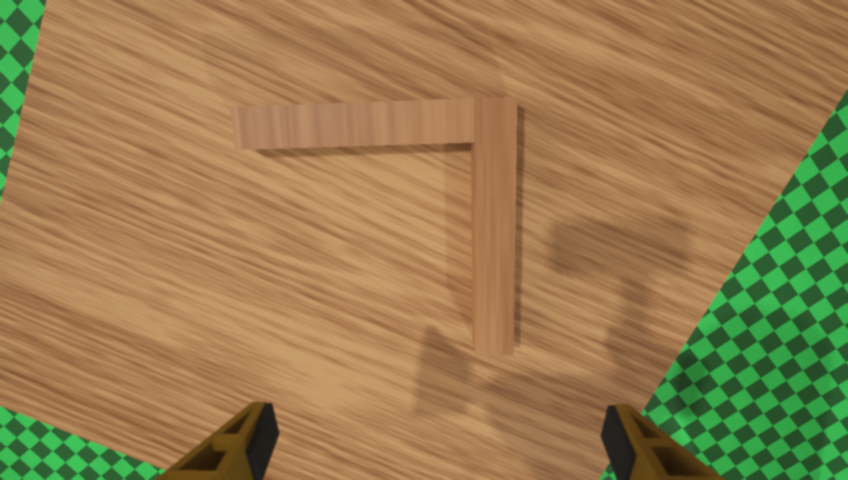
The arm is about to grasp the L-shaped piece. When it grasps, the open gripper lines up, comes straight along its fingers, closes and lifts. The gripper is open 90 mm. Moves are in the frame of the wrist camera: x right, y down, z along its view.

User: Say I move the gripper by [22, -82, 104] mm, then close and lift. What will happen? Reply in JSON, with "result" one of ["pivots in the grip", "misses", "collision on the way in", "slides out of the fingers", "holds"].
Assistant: {"result": "holds"}

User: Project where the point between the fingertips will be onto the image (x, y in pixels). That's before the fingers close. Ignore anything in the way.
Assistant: [476, 175]

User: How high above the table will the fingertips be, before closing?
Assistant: 9 mm

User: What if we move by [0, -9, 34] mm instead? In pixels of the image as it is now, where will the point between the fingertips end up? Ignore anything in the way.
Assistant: [435, 356]

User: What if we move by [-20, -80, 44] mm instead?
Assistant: [380, 157]
